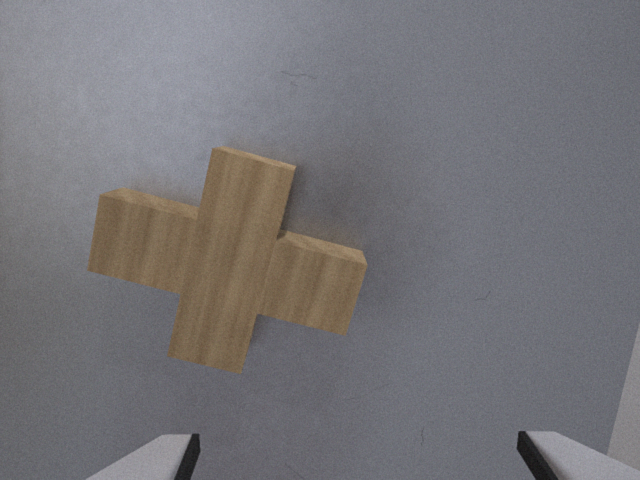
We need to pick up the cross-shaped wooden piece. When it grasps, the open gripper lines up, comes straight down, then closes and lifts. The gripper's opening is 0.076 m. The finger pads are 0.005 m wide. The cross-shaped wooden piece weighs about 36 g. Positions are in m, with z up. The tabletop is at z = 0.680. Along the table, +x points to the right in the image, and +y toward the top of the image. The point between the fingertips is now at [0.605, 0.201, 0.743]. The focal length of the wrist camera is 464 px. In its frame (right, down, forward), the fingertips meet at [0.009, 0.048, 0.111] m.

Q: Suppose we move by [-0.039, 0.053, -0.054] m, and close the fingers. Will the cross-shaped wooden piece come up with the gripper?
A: Yes
